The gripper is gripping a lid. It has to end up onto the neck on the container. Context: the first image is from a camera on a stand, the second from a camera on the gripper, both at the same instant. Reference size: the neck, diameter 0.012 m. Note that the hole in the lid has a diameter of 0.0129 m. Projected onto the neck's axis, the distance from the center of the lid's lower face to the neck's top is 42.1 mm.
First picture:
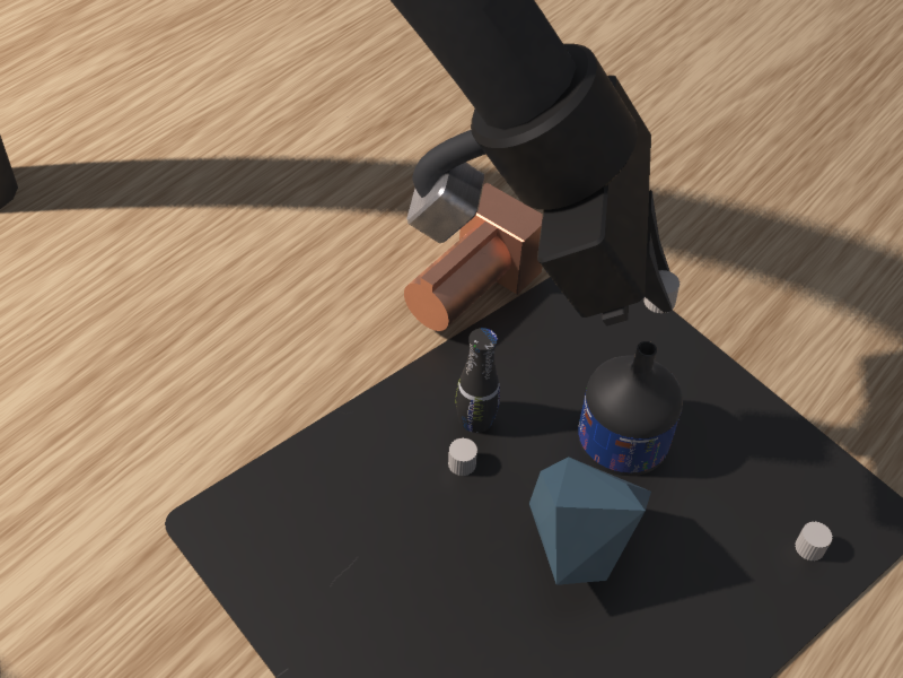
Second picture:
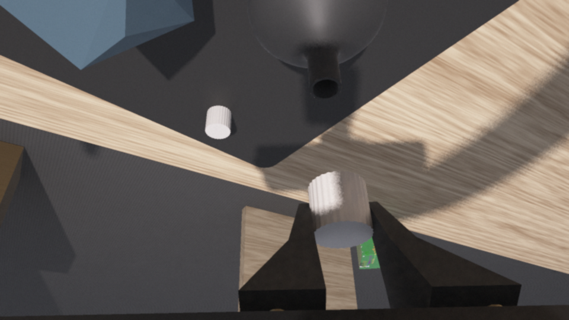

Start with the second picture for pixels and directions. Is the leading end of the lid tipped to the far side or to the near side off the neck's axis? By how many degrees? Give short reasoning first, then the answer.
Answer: If it were straight, the lid would be seen about 60° from end-on
It's seen about 58° from end-on
Its rear end leans 60 - 58 = 2° to the near side, so its leading end points to the far side
Answer: 2° to the far side
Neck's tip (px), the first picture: [647, 348]
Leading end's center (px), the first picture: [659, 301]
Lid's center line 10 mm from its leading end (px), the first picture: [662, 289]
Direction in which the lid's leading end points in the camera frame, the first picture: [0.00, 0.65, 0.76]
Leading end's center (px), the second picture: [336, 187]
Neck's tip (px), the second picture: [325, 89]
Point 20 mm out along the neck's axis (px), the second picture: [330, 131]
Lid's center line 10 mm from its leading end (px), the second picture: [340, 215]
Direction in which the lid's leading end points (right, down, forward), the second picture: [-0.03, -0.80, 0.60]
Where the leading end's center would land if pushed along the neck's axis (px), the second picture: [325, 89]
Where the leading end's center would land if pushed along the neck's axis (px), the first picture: [647, 348]
